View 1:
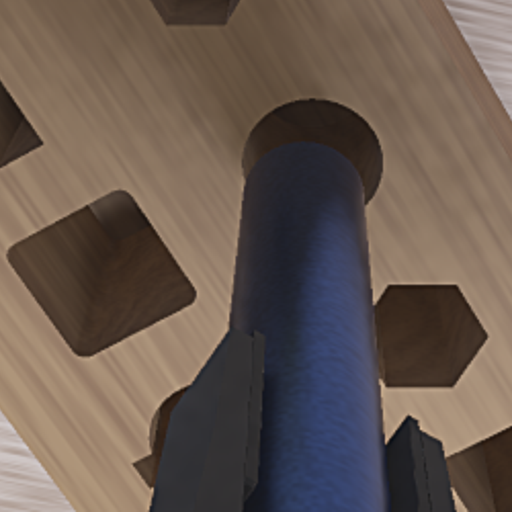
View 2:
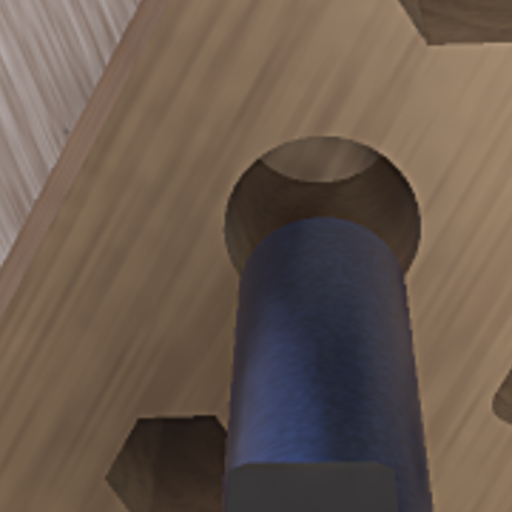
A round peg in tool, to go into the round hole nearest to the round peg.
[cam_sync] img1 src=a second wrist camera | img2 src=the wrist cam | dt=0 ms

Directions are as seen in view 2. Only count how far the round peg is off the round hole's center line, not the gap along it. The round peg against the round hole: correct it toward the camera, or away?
toward the camera

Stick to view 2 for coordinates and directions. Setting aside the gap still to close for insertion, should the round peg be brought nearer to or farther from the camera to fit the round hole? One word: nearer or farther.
nearer

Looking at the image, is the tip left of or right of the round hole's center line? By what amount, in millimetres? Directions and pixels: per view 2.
0.2 mm left

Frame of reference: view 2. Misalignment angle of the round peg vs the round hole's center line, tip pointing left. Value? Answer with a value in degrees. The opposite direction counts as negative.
0
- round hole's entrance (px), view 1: (312, 164)
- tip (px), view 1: (303, 197)
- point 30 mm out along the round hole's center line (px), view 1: (312, 264)
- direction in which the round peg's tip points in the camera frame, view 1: [0.00, -0.28, 0.96]
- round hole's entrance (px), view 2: (322, 228)
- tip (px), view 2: (322, 295)
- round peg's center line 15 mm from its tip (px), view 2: (324, 366)
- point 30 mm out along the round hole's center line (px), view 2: (325, 361)
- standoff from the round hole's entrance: 13.0 mm
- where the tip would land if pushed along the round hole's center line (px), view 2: (321, 241)
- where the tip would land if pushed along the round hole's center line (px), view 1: (304, 158)
